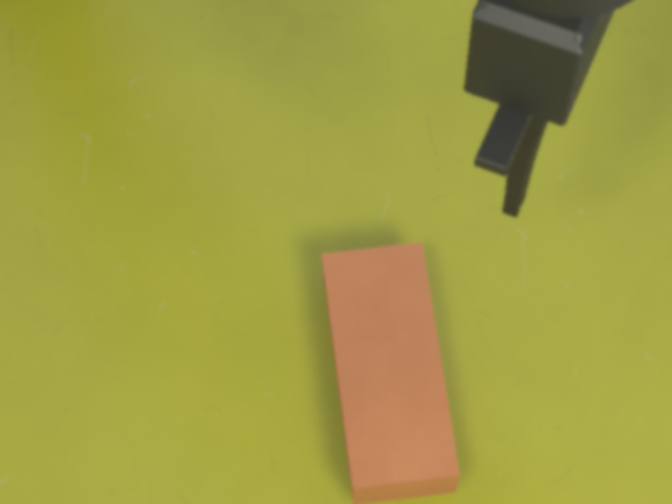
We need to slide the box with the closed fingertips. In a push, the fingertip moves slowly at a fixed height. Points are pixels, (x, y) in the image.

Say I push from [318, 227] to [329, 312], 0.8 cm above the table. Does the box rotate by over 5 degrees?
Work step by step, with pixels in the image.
In the image, it goes mostly down.
The center of mass is at [388, 371]. Projected to the push's height, it's at [387, 376].
The push's line passes left of the center of mass.
Pushing down, left of the center of mass, turns it counterclockwise.
Answer: Yes
